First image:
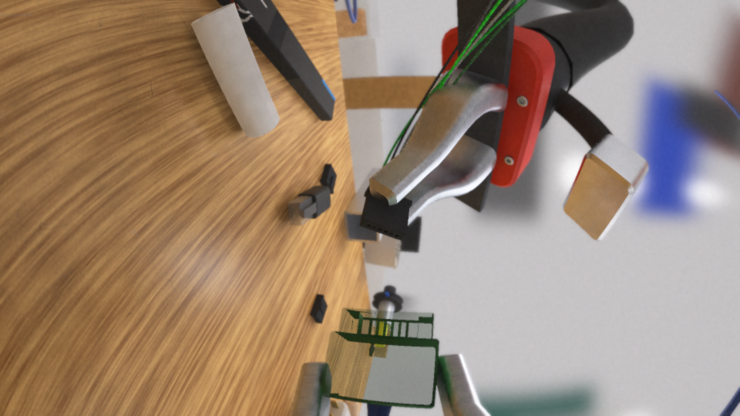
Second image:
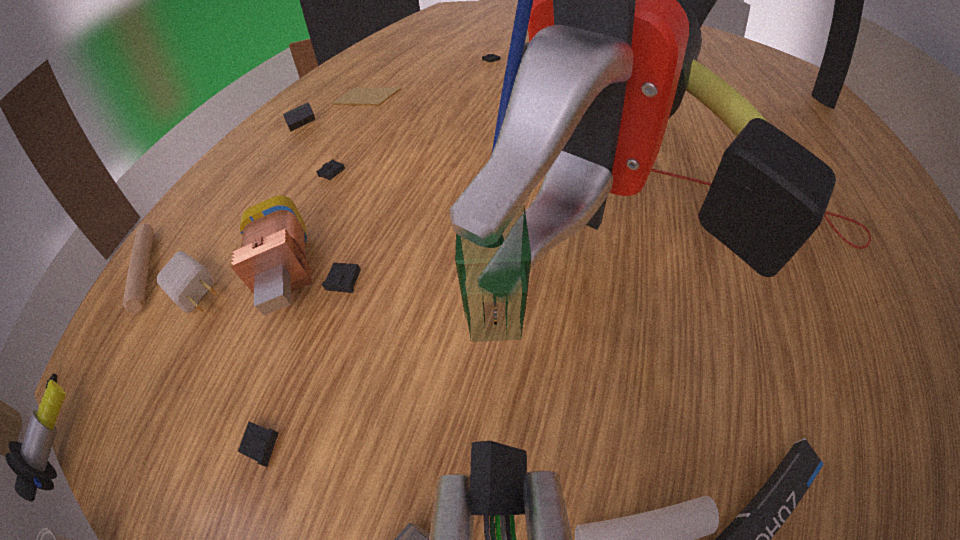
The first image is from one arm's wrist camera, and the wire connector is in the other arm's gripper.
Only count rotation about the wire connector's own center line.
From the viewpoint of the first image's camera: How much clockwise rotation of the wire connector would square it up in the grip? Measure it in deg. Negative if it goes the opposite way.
-31
